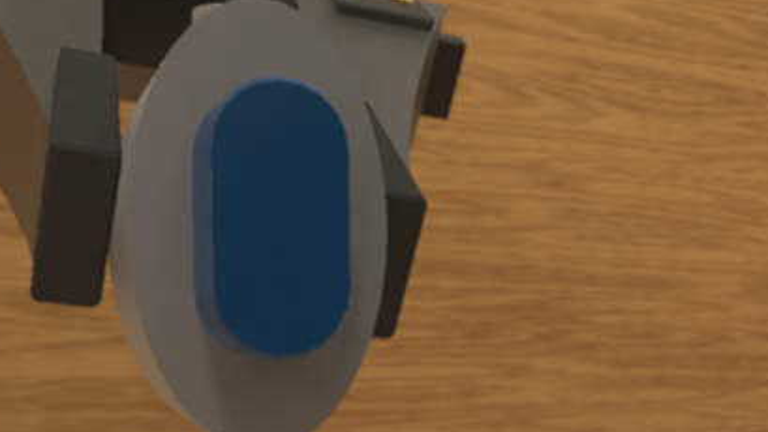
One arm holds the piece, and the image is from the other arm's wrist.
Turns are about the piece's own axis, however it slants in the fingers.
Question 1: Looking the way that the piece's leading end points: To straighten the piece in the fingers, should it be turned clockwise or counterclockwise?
counterclockwise
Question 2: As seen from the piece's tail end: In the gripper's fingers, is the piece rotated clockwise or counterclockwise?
clockwise
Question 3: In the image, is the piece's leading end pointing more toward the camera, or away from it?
toward
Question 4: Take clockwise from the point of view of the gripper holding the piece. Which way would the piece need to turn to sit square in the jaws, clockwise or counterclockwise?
counterclockwise
